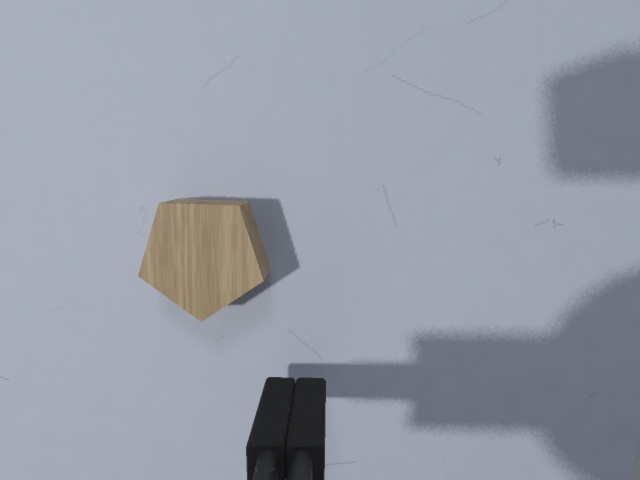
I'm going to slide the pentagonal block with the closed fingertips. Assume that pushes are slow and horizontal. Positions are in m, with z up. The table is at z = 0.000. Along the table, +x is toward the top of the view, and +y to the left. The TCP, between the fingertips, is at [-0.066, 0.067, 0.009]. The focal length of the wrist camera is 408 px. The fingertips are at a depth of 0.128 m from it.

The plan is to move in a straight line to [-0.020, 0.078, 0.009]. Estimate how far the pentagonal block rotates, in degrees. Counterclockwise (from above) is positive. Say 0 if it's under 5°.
36

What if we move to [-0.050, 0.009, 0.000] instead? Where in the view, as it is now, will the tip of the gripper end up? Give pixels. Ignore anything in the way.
[476, 337]
